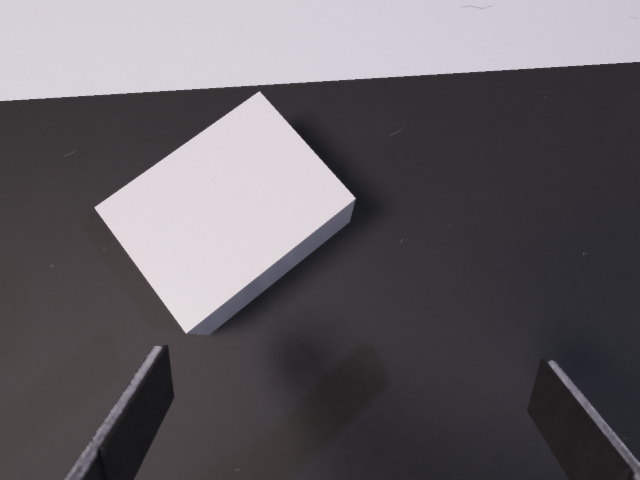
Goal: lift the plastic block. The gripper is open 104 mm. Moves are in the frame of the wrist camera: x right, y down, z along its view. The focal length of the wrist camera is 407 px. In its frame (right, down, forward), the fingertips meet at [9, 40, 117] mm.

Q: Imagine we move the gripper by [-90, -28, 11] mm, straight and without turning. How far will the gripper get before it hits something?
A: All the way

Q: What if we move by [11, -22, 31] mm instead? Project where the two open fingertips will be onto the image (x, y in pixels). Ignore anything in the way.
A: [232, 283] and [518, 293]

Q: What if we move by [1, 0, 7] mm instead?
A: [182, 364] and [523, 377]
